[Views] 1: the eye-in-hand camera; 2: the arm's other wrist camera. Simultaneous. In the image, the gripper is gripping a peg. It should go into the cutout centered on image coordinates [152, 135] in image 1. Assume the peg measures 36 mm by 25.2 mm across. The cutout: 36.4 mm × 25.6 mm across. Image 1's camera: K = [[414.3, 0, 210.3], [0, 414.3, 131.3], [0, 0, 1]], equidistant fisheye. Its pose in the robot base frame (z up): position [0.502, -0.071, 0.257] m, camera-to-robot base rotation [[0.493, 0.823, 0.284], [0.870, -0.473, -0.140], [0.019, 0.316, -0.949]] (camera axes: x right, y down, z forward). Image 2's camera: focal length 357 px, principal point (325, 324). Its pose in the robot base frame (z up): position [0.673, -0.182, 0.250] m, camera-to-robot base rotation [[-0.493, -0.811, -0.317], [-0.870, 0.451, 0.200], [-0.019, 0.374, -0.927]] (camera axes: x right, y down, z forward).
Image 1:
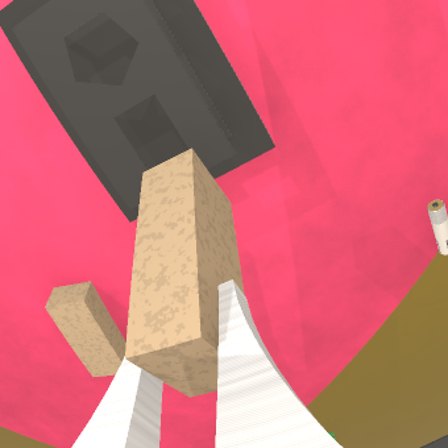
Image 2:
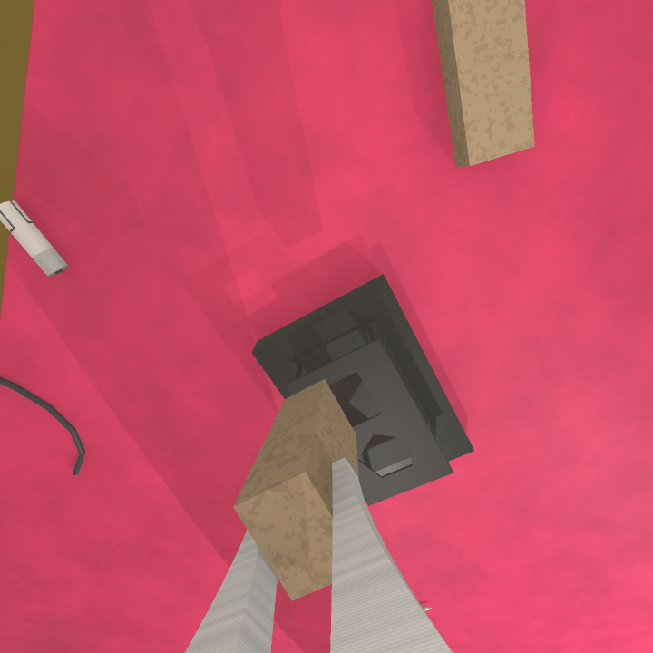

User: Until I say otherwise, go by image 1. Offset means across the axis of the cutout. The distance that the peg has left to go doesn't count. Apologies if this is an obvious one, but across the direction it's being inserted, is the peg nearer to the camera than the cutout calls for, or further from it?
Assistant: further
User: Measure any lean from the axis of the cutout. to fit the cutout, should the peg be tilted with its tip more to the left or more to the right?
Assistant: right
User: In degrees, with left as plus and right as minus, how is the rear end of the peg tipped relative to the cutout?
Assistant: -5°
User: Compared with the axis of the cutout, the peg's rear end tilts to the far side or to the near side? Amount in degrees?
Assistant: Far side, 12 deg
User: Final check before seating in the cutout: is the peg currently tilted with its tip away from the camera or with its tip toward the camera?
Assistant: It is tilted with its tip 12° toward the camera.
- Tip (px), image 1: (188, 188)
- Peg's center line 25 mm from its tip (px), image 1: (189, 226)
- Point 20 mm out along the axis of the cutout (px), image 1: (147, 148)
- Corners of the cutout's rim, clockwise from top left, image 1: (113, 118), (154, 94), (190, 152), (150, 173)
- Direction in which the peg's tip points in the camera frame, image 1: [-0.06, -0.52, 0.85]
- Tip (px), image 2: (320, 417)
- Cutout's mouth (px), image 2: (352, 401)
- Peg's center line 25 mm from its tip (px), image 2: (316, 438)
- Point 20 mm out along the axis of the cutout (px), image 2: (354, 420)
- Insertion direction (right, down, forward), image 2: [0.02, -0.37, 0.93]
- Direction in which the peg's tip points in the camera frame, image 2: [0.06, -0.15, 0.99]
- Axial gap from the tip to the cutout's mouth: 35.3 mm
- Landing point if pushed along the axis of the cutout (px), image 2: (322, 383)
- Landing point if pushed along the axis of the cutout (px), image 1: (190, 158)
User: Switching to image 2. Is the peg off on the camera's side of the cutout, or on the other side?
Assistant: the camera's side
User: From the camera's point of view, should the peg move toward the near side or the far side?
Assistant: Toward the far side.
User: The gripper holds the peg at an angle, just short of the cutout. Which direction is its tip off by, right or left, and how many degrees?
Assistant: Right, 2 degrees
